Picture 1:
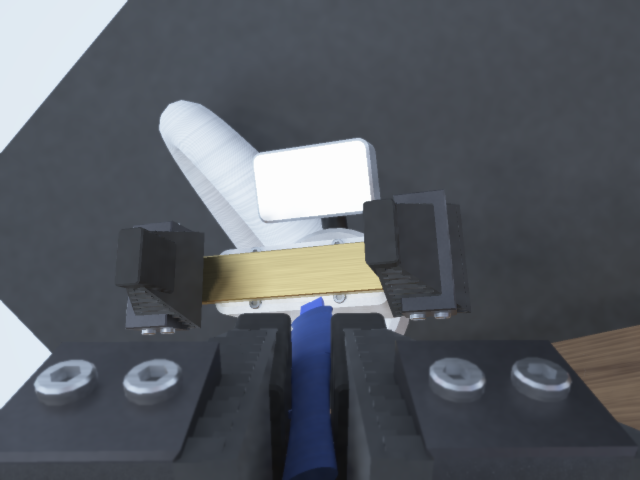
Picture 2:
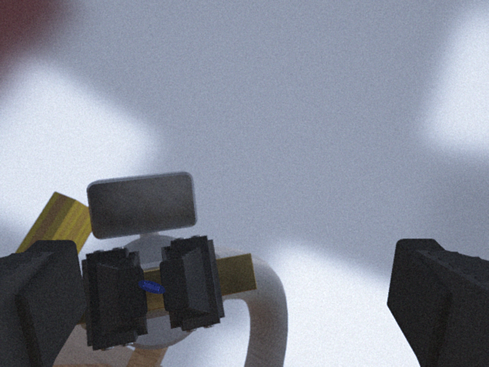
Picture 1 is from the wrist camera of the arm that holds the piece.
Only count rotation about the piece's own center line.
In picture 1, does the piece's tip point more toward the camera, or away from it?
away

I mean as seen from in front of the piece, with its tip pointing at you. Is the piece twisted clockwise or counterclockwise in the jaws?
clockwise
